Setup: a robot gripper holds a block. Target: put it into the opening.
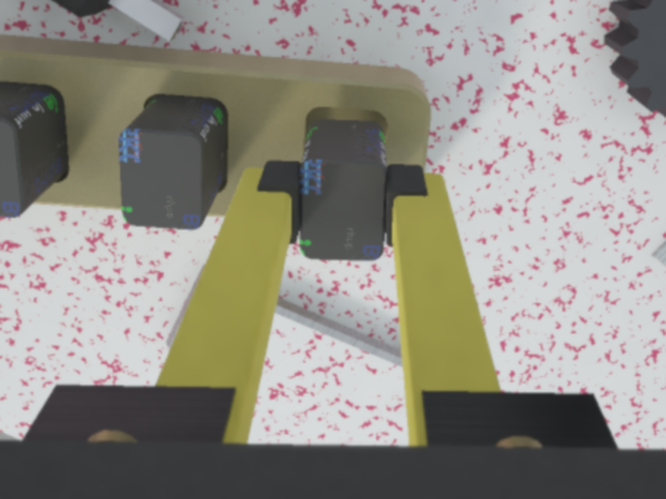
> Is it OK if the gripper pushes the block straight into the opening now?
No. Roll the block 3 degrees clockwise, as seen from its rear end. Then push it straight in.
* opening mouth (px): (344, 157)
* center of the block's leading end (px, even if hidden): (345, 164)
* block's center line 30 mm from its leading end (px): (342, 211)
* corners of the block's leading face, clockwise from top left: (311, 120), (382, 122), (378, 206), (311, 204)
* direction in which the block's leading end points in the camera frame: [-0.03, -0.39, 0.92]
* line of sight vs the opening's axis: 19 degrees
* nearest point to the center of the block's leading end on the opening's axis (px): (343, 163)
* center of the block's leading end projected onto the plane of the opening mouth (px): (346, 158)
